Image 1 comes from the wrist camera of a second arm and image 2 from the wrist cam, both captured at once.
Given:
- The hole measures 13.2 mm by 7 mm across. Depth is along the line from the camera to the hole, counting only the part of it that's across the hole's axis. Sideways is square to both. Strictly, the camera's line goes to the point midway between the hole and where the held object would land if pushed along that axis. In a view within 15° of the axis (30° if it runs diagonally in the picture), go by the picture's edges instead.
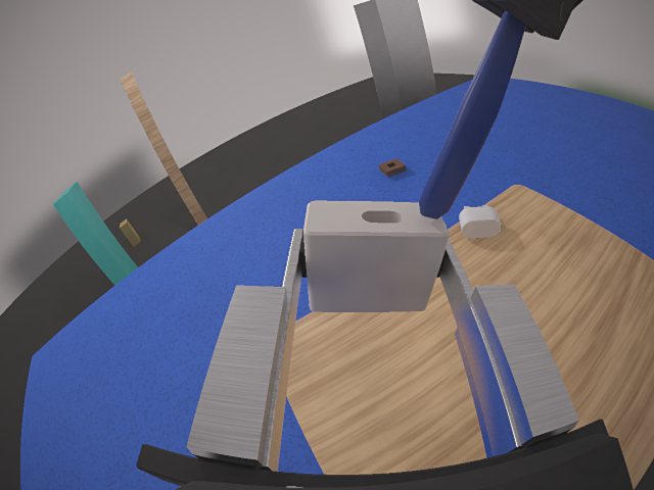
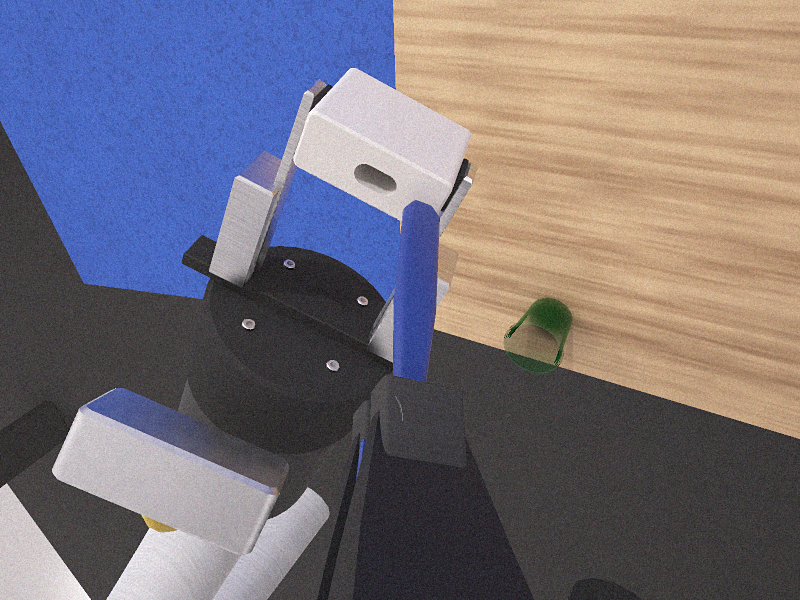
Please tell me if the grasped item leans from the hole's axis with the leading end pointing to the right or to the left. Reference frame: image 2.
Left
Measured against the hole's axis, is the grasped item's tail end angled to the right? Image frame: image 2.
Yes
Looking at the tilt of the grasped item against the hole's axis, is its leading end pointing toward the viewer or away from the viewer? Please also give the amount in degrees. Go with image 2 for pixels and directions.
Toward, 5°
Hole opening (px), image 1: (382, 216)
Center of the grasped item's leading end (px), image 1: (429, 215)
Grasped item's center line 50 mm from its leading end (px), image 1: (496, 68)
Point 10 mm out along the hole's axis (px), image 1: (385, 188)
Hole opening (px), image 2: (375, 180)
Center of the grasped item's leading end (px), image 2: (422, 206)
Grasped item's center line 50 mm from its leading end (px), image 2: (412, 346)
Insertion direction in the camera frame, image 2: [0.24, -0.63, 0.74]
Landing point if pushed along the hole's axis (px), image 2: (422, 204)
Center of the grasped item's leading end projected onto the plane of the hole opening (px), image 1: (428, 217)
